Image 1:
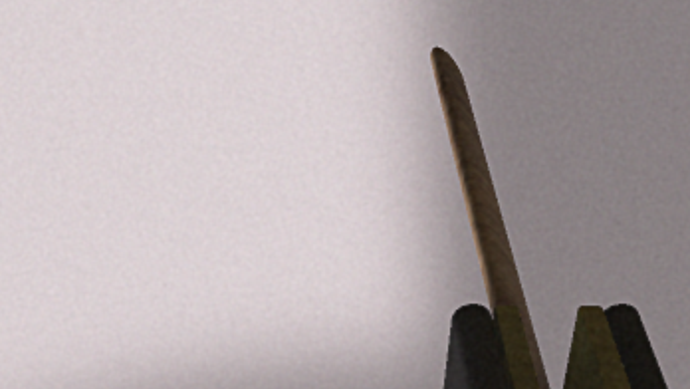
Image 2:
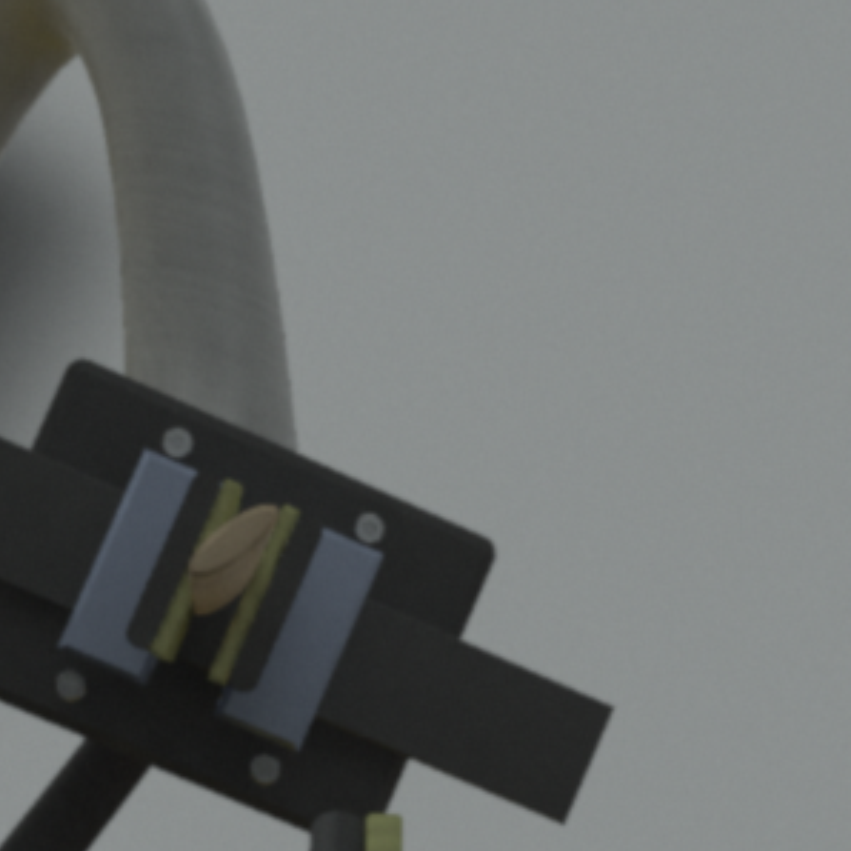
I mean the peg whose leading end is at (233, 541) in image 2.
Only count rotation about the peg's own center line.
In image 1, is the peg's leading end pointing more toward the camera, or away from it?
away
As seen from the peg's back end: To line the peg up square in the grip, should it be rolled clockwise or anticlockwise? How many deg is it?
clockwise, 29°
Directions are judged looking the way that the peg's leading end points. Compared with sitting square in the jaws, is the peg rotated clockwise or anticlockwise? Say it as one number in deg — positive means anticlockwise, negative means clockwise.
29
